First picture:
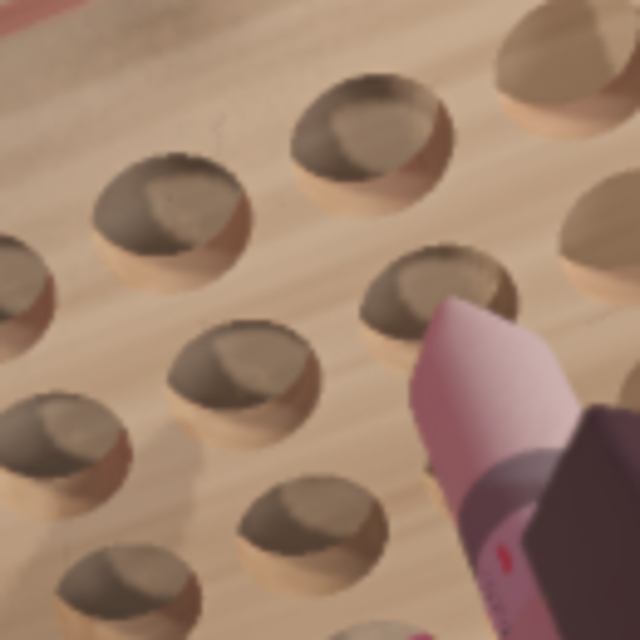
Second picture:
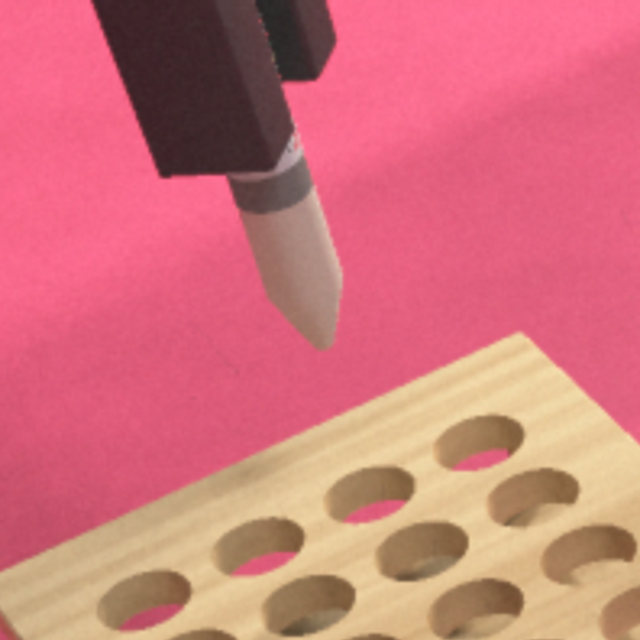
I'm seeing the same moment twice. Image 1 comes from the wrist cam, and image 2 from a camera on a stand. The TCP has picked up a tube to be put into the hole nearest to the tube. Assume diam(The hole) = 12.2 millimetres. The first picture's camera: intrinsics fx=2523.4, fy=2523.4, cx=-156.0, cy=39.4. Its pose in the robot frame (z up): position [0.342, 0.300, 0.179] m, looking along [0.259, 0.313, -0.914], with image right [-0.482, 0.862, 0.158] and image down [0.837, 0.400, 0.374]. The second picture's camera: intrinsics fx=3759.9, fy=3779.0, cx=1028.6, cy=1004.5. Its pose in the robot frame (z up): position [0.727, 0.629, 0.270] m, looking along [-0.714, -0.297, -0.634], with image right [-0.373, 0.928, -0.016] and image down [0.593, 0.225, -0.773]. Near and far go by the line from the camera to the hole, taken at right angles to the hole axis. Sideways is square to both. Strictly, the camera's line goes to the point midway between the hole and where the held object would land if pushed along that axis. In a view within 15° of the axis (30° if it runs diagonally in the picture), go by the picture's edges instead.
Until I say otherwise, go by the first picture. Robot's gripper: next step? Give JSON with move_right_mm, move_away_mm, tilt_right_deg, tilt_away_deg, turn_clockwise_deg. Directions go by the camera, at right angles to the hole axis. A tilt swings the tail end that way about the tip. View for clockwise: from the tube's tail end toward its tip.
{"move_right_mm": -0.4, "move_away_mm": -0.3, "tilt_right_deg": 0, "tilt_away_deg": 0, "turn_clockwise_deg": 0}
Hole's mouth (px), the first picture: (372, 147)
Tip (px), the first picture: (451, 314)
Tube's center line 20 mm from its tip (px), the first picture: (532, 497)
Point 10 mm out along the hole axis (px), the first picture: (401, 215)
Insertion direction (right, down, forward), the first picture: [-0.02, -0.44, 0.90]
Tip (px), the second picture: (324, 344)
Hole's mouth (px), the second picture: (369, 494)
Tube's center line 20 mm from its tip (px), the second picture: (278, 204)
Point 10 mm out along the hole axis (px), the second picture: (348, 430)
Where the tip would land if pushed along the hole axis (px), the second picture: (373, 494)
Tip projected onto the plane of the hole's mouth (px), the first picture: (378, 148)
